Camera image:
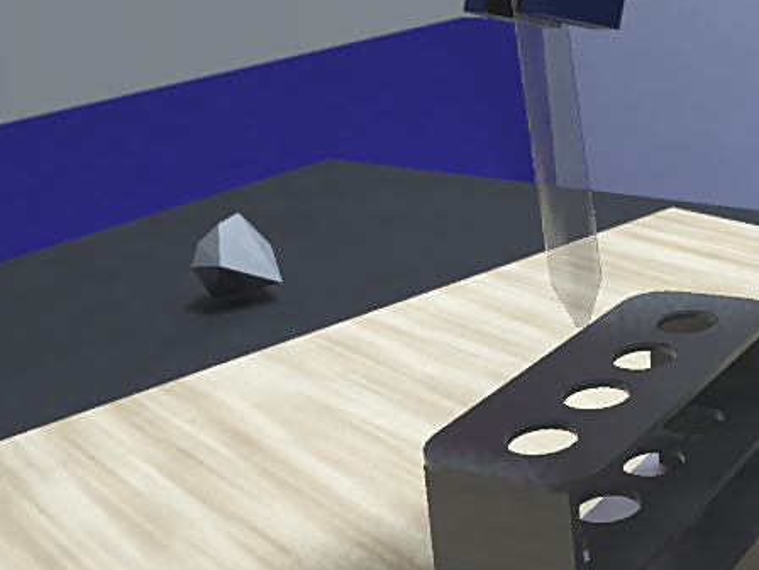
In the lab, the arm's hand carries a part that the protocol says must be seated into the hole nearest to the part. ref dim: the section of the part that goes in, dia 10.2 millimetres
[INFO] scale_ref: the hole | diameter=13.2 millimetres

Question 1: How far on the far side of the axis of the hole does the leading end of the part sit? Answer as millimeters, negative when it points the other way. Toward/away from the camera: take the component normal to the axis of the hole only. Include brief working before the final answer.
Leading end at [582, 325], hole at [596, 393]
Gap along the axis ≈ 14.4 mm
Pushed straight in, it lands at [589, 396]
Its miss has a component of 2.2 px towards the camera
Scale that way ≈ 2.08 px/mm
Offset = 2.2 / 2.08 = 1.1 mm
Answer: -1.1

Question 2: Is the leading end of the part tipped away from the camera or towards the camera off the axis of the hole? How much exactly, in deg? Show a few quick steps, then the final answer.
Leading end at [582, 325]
50 mm back along its center line: [548, 73]
If it were straight, that would be at [559, 74]
The difference has a component of 2.5 px away from the camera
At about 0.91 px/mm, that's 2.5 / 0.91 = 2.7 mm
Its upper end leans asin(2.7 / 50) = 3° that way, so its leading end points towards the camera
Answer: 3° towards
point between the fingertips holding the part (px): [539, 20]
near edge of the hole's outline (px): [597, 406]
